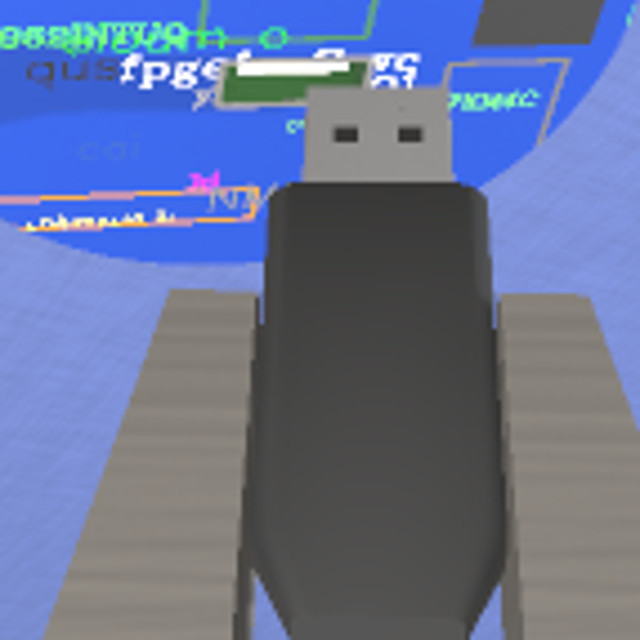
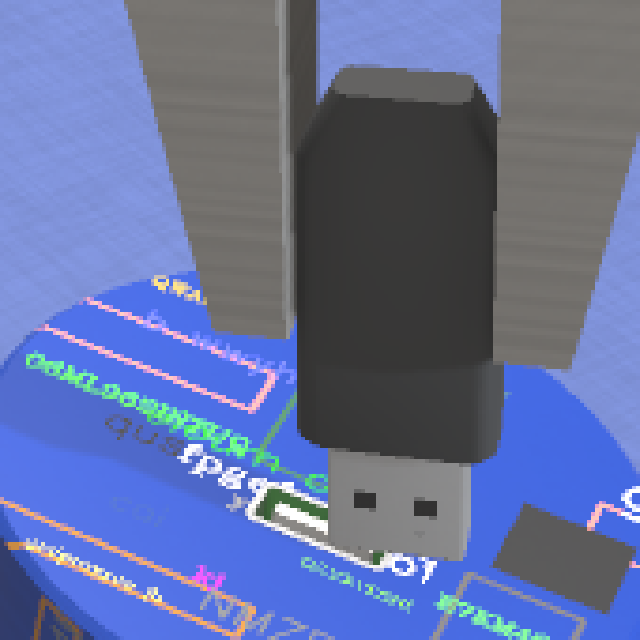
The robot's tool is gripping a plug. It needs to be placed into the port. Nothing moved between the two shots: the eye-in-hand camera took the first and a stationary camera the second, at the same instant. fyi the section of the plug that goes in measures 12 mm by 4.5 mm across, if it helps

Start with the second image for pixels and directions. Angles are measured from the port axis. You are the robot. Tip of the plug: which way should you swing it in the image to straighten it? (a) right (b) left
b

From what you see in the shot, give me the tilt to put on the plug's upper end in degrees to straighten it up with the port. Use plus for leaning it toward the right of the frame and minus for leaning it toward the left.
11.9°

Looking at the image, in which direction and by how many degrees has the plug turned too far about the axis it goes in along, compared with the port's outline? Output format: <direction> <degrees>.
counterclockwise 9.5

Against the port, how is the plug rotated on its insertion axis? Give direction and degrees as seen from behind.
Anticlockwise 9.5°

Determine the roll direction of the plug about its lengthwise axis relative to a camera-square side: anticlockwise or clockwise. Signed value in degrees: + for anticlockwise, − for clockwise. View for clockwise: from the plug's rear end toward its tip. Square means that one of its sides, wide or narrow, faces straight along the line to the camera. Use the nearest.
-8.5

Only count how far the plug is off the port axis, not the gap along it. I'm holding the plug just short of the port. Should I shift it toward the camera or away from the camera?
I should shift it away from the camera.

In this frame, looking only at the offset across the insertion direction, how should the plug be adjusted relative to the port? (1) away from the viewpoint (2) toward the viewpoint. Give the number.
1

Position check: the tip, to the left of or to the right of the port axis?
Right

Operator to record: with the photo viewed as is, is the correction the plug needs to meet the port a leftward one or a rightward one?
Leftward
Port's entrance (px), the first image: [294, 82]
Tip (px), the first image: [377, 102]
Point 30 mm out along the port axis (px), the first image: [365, 383]
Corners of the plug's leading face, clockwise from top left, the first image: [306, 83], [449, 84], [448, 120], [307, 119]
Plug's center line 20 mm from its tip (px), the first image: [377, 293]
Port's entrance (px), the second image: [323, 525]
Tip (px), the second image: [398, 540]
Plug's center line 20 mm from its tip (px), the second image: [400, 356]
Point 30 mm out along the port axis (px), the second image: [393, 268]
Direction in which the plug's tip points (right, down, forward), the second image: [0.10, 0.86, 0.50]
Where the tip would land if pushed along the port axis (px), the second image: [393, 558]
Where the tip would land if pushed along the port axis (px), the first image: [372, 82]
